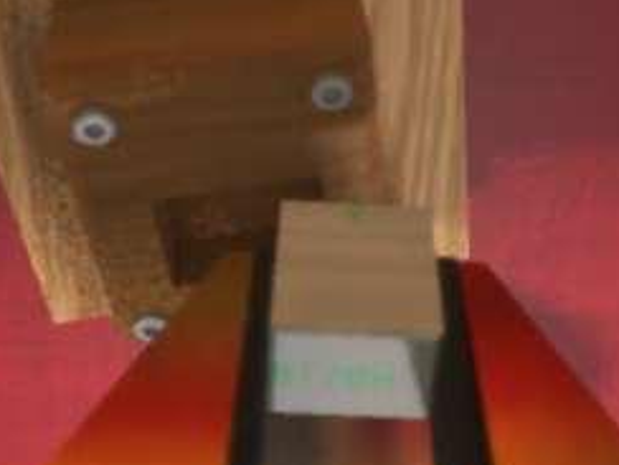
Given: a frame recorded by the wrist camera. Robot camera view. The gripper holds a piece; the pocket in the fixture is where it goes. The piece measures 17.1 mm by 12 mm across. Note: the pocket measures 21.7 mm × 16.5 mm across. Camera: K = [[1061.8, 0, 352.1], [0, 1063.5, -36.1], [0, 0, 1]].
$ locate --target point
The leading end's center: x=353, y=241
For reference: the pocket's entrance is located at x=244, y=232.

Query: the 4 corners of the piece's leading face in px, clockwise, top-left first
x=287, y=201, x=424, y=208, x=416, y=279, x=285, y=273
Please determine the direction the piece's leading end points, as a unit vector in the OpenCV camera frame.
[0.00, -0.43, 0.90]
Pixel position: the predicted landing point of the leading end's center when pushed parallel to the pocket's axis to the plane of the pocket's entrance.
x=341, y=173
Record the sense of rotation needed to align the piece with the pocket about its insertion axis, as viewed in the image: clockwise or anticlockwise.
anticlockwise
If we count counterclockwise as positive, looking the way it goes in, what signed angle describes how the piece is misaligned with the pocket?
-9°
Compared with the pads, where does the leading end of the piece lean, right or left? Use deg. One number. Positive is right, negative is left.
0
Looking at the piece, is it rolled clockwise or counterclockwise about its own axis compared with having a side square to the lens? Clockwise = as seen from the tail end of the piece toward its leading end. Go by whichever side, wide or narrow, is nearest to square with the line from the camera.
Clockwise
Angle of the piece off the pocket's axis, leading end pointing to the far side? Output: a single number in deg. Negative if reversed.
8
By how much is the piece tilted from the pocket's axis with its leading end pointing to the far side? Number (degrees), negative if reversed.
8
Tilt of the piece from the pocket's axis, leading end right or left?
Right
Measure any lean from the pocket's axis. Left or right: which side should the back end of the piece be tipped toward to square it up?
Right
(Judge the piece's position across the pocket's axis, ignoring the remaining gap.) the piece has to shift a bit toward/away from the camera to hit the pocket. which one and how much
away, 8.4 mm
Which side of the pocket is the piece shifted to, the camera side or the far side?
The camera side, 8.4 mm.
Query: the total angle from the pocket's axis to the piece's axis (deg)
11 degrees
